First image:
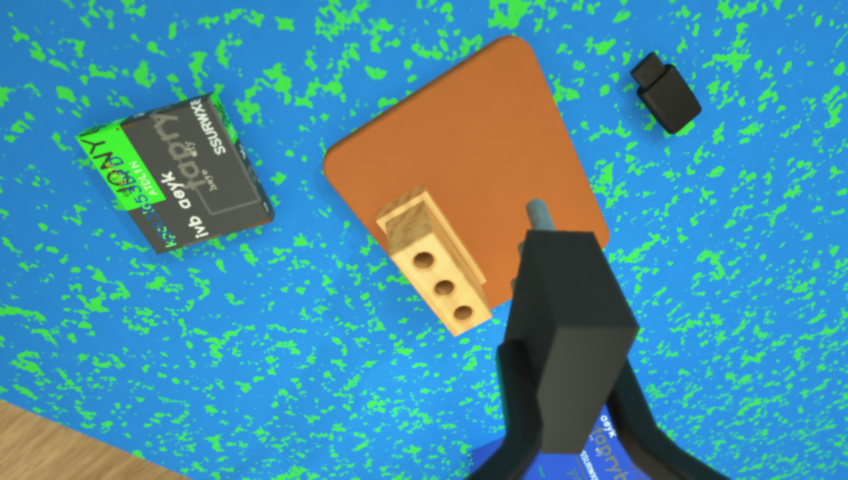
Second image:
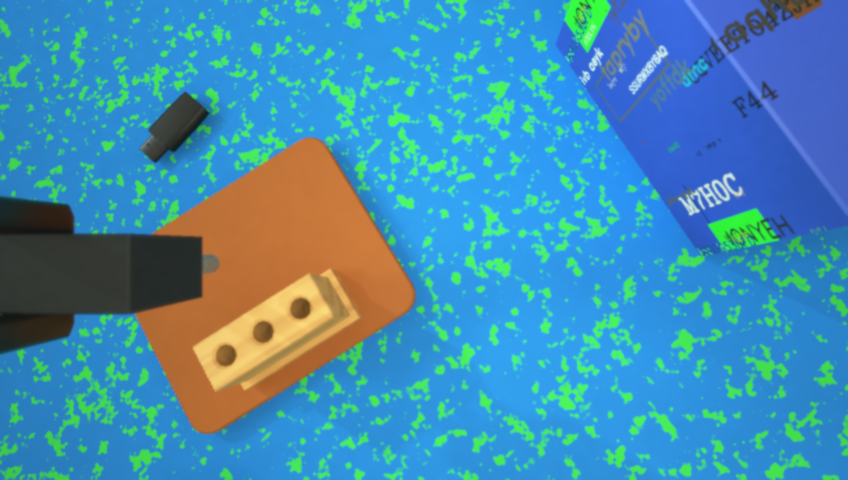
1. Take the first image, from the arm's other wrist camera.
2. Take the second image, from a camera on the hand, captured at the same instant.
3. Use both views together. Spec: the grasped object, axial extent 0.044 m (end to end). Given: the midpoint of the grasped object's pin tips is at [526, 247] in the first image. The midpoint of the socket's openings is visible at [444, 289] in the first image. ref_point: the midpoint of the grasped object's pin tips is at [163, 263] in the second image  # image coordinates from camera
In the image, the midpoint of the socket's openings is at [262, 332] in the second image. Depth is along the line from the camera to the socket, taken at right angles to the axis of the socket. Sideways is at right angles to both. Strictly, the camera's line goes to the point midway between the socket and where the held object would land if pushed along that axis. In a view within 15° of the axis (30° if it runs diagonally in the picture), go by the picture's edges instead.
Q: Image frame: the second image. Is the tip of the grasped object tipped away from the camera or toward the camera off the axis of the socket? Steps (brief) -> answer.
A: If it were straight, the grasped object would be seen about 34° from end-on
It's seen about 29° from end-on
Its rear end leans 34 - 29 = 5° toward the camera, so its tip points away from the camera
Final answer: Away
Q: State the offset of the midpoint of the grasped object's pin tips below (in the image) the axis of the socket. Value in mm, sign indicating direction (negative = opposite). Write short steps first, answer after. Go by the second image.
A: Tip at [163, 263], socket at [262, 332]
Gap along the axis ≈ 12.2 mm
Pushed straight in, it lands at [190, 267]
Its miss has a component of 62.2 px up in the image
Scale that way ≈ 3.68 px/mm
Offset = 62.2 / 3.68 = 16.9 mm
Final answer: -16.9
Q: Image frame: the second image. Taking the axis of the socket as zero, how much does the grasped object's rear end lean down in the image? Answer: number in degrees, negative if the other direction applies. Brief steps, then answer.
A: Tip at [163, 263]
30 mm back along its center line: [76, 269]
If it were straight, that would be at [64, 248]
The difference has a component of 20.2 px down in the image
At about 5.29 px/mm, that's 20.2 / 5.29 = 3.8 mm
Its rear end leans asin(3.8 / 30) = 7° that way, so its tip points up in the image
Final answer: +7
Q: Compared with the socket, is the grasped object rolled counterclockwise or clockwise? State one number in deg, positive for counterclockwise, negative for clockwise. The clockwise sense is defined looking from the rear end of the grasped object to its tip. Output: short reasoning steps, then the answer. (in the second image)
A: Across its tip, its midline runs from [163, 272] to [163, 254]
Matched to the socket, that would run from [167, 270] to [158, 256]
So it's rolled about 32° clockwise
Final answer: -32
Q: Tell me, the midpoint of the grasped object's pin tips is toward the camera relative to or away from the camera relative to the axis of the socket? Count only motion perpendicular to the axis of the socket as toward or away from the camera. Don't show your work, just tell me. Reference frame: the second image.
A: Away
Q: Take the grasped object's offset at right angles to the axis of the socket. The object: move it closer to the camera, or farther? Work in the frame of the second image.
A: Closer
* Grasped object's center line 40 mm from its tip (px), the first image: [565, 382]
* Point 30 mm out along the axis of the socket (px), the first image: [466, 367]
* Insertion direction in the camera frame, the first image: [-0.13, -0.54, 0.83]
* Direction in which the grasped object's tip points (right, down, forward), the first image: [0.01, -0.61, 0.79]
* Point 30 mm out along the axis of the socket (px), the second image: [201, 339]
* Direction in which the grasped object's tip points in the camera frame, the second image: [0.00, 0.00, 1.00]
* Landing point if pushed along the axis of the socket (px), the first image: [512, 223]
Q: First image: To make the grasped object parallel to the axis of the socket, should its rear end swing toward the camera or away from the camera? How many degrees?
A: Toward, 2°
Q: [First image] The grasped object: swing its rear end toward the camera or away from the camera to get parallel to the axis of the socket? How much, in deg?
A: Toward, 2°
